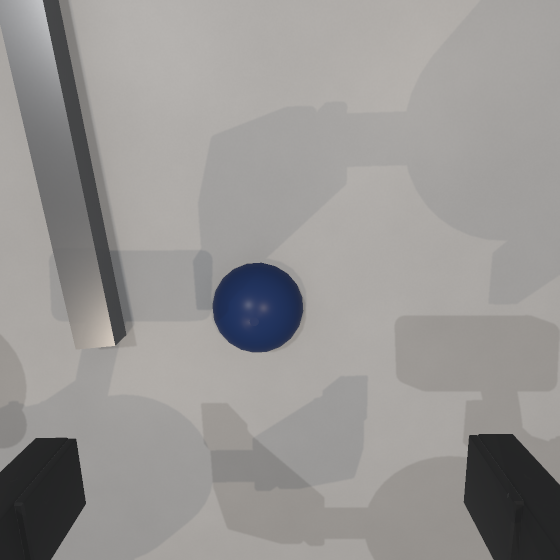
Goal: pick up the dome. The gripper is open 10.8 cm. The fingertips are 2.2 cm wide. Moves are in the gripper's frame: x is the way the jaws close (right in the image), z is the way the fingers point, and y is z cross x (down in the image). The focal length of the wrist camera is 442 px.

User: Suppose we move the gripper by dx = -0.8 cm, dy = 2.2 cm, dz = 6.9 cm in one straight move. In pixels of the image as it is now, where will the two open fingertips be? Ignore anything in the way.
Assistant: (142, 414) and (384, 411)

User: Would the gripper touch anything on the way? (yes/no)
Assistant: no
